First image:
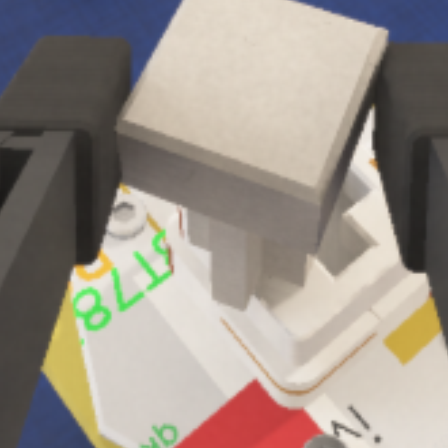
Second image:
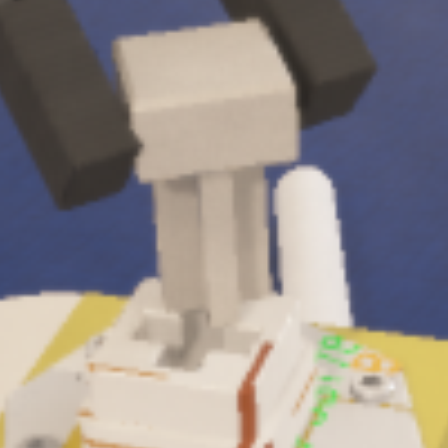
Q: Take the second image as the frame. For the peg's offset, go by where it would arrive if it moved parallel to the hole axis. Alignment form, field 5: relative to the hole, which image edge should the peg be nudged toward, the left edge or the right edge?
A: Left edge
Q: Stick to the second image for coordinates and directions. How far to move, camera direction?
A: 8 mm toward the camera.
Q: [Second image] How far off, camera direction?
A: 8 mm too far from the camera.
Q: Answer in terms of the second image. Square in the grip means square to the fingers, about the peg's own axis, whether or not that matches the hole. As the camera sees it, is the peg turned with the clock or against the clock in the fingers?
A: with
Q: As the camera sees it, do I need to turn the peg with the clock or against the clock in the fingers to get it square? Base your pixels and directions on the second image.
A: against
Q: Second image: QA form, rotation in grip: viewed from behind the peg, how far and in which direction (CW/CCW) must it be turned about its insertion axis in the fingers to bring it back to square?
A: 21° CCW
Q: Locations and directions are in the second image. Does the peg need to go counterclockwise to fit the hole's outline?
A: No
